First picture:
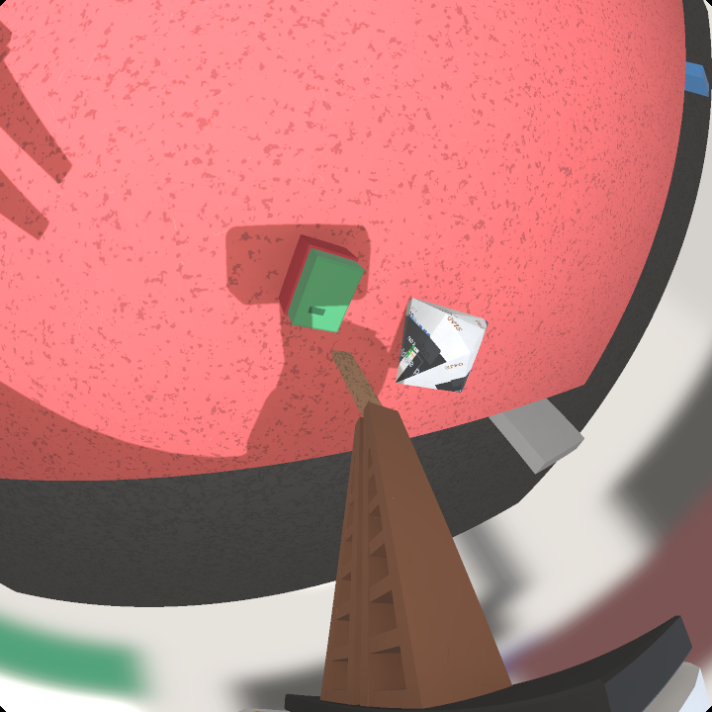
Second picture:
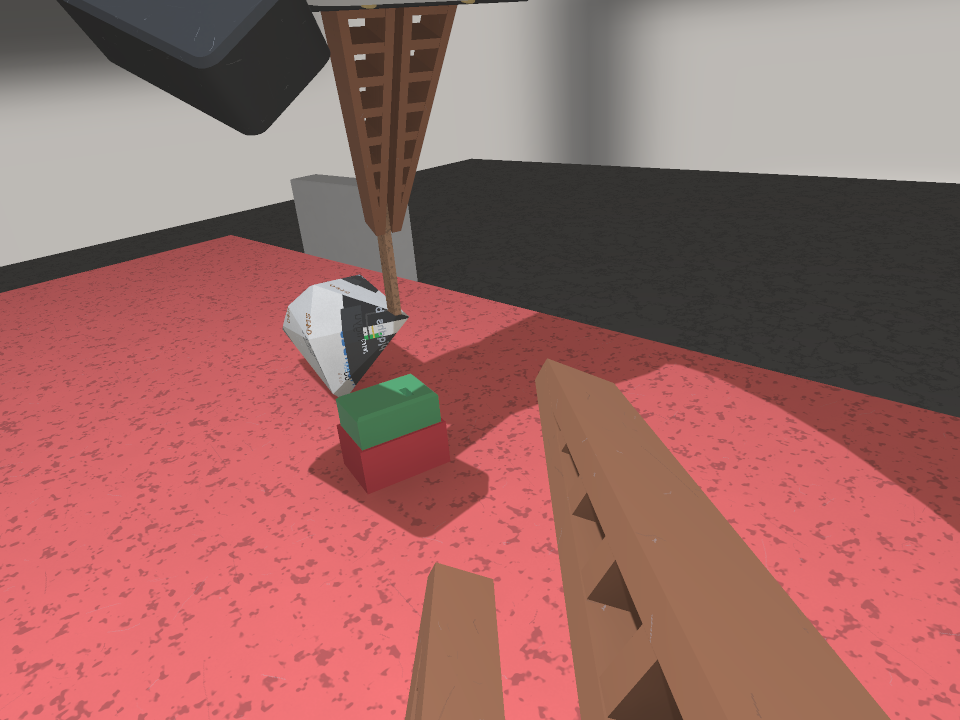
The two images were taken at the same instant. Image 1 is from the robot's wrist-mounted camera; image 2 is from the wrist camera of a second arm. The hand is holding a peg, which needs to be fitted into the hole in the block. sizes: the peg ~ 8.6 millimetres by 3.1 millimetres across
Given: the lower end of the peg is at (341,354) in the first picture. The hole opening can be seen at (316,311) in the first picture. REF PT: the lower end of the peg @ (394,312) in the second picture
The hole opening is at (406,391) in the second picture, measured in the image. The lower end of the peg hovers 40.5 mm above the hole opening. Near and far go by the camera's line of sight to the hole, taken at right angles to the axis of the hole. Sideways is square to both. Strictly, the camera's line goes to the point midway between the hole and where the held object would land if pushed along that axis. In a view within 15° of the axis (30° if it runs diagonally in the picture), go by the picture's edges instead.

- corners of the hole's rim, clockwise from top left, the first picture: (310,306), (325,309), (323,315), (307,312)
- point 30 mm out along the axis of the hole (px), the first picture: (333,341)
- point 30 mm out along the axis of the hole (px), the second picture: (397,333)
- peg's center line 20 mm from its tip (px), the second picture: (388,269)
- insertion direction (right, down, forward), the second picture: [0.08, 0.90, 0.42]
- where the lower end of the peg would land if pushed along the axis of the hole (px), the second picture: (405,391)
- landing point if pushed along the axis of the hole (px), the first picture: (317,311)
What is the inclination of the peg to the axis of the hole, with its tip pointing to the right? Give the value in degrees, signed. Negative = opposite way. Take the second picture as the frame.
0
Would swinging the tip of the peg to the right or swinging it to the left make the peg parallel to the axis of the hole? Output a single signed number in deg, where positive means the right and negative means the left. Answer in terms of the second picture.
0
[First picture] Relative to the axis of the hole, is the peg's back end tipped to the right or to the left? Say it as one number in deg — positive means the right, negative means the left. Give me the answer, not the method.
0
